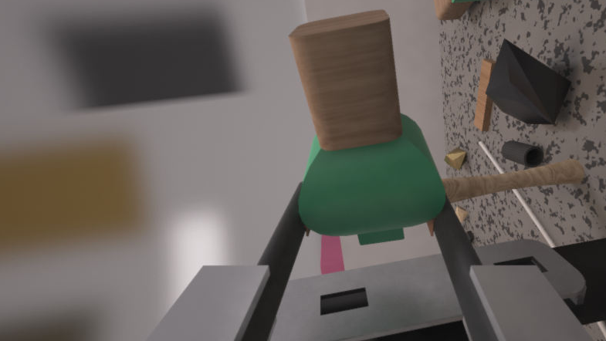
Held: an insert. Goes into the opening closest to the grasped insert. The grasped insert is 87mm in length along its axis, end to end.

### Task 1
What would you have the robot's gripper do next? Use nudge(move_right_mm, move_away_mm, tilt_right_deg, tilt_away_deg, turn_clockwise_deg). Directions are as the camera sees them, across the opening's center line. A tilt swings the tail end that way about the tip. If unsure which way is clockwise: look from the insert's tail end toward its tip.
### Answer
nudge(-19.8, -13.3, 5, 11, -8)
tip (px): [381, 234]
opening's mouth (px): [343, 300]
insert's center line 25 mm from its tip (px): [372, 190]
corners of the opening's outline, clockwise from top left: [320, 295], [365, 287], [368, 306], [320, 315]
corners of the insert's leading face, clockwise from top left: [360, 229], [400, 223], [403, 239], [361, 245]
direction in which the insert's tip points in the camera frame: [0.16, 0.83, 0.54]
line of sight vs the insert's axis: 45°
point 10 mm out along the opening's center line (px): [340, 282]
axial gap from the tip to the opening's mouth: 21.4 mm
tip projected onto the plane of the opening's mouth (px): [385, 272]
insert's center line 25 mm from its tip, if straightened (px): [376, 183]
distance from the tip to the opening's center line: 23.9 mm
